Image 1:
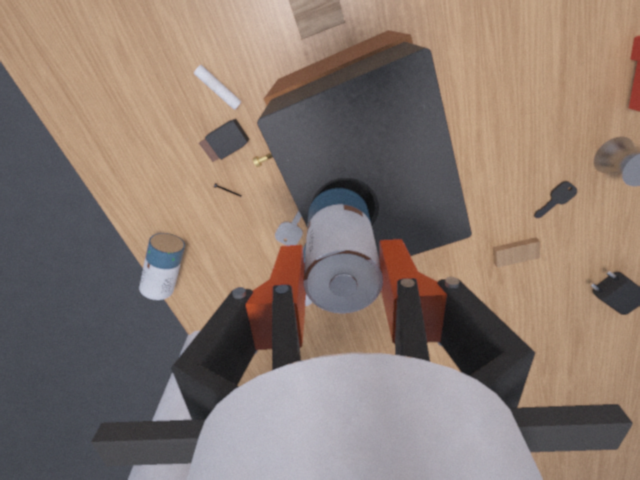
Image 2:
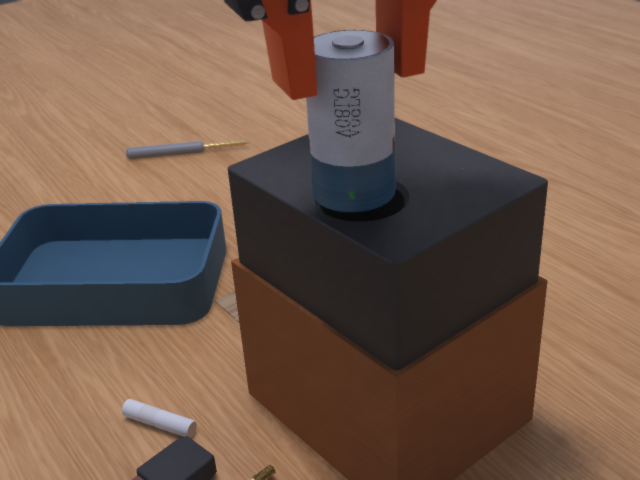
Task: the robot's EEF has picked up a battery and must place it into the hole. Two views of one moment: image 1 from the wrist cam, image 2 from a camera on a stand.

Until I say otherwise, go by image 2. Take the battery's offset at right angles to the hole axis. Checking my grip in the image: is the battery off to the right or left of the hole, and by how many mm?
Left, 3.1 mm

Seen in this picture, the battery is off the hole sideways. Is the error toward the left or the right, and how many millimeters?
Toward the left, 3.1 mm

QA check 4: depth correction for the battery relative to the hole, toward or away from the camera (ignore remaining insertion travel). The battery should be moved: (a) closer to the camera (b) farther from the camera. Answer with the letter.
b

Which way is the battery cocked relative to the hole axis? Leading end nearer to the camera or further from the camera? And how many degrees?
0 degrees

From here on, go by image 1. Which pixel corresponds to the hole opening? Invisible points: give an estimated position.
(344, 209)

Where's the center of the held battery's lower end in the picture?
(338, 215)

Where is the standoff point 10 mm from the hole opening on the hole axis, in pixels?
(345, 218)

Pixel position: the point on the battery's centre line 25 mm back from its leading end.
(339, 238)

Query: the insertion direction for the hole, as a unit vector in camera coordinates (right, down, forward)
[0.00, -0.51, 0.86]

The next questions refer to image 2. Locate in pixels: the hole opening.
(361, 197)

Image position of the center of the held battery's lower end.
(353, 191)

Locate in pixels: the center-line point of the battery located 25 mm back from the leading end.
(351, 134)

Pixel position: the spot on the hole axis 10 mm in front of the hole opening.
(361, 175)

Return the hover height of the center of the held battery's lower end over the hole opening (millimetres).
4.1

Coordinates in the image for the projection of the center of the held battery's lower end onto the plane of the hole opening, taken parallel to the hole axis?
(354, 200)

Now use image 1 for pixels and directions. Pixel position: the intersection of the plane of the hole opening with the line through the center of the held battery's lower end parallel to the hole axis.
(337, 212)

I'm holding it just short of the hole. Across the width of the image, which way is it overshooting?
To the left.
